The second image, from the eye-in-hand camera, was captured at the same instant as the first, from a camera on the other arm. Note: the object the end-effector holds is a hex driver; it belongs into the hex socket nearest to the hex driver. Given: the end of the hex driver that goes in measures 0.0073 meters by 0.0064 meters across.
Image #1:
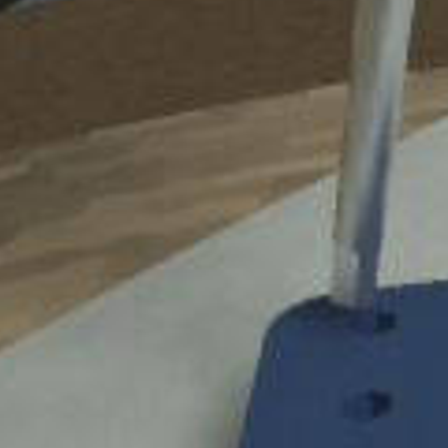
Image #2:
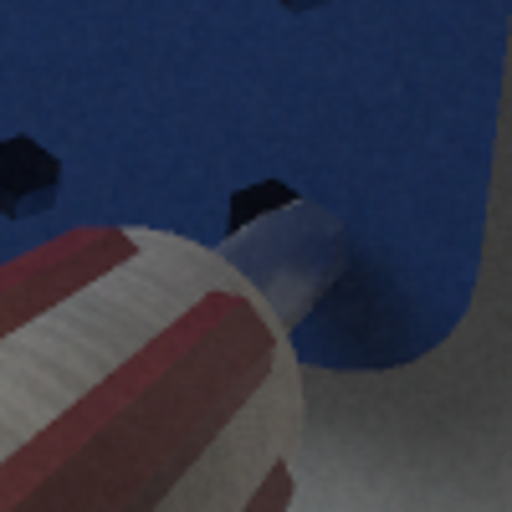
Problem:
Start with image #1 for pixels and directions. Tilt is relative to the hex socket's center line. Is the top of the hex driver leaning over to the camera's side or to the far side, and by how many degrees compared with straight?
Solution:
To the camera's side, 7 degrees.

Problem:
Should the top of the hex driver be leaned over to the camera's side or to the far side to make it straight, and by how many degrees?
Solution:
To the far side, 7 degrees.

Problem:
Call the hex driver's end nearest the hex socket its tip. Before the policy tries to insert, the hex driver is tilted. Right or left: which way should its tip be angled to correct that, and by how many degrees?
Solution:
Right, 14 degrees

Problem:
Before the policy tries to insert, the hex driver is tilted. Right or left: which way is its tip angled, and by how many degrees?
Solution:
Left, 14 degrees

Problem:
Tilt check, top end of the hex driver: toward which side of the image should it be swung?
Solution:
Left

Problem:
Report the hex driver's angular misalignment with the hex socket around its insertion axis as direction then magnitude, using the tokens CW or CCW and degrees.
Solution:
CCW 7

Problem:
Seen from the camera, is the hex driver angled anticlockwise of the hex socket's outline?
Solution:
Yes

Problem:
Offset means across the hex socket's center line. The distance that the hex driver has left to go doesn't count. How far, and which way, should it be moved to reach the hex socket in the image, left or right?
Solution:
2 mm right

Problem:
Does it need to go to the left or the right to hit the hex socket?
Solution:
right
